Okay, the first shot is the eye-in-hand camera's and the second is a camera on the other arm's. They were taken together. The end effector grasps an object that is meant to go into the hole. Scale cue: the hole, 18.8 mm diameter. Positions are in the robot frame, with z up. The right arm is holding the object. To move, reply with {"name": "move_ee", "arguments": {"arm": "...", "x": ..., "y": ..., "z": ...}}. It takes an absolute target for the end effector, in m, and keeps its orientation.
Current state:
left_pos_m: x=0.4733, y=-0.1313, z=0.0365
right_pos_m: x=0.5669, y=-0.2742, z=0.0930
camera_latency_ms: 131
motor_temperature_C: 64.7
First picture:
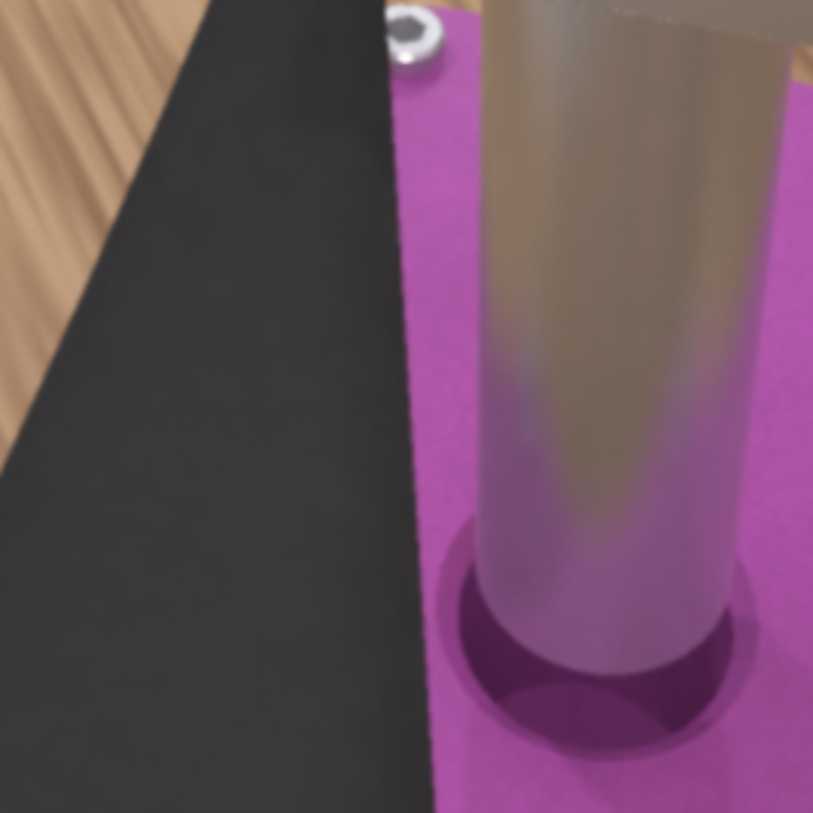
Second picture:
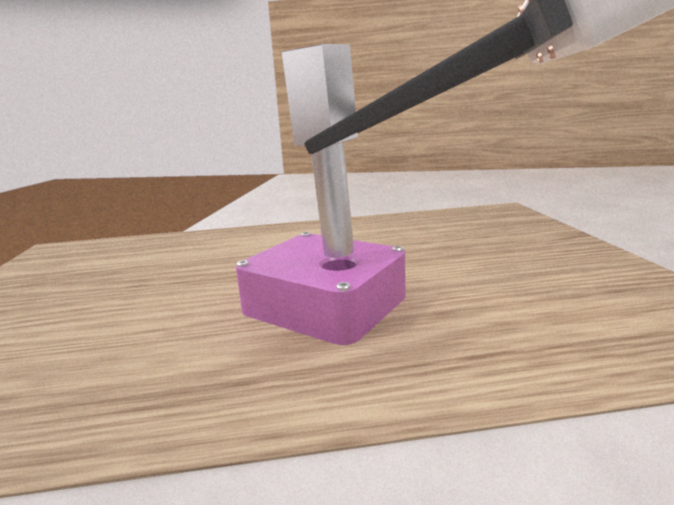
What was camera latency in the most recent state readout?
131 ms
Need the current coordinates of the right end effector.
x=0.5669, y=-0.2742, z=0.0930
